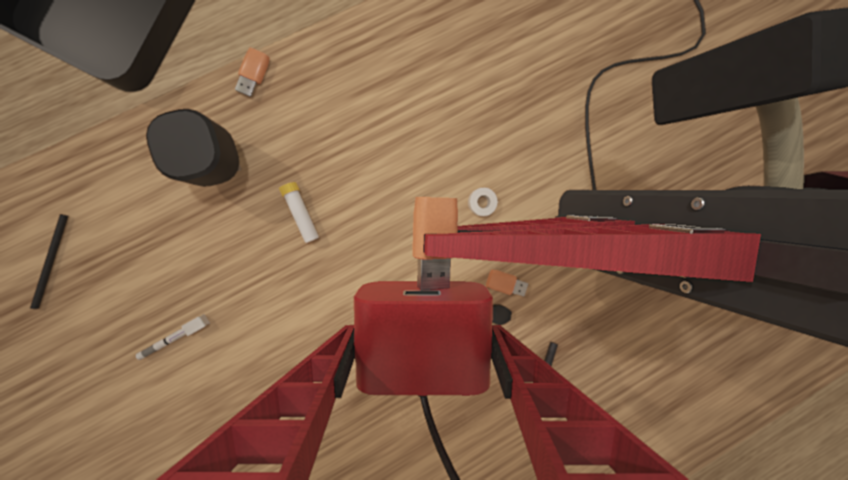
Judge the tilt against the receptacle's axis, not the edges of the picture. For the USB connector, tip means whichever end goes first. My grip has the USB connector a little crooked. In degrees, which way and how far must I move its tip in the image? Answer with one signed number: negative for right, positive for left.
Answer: -1.7°
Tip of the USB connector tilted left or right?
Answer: Left
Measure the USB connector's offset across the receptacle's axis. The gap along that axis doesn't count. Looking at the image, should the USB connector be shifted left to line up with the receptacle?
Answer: Yes
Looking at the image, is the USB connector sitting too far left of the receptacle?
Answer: No
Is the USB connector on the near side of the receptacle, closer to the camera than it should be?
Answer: No
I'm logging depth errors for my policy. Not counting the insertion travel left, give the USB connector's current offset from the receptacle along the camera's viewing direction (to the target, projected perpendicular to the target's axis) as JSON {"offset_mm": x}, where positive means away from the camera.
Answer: {"offset_mm": 5.5}
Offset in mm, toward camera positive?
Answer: -5.5 mm
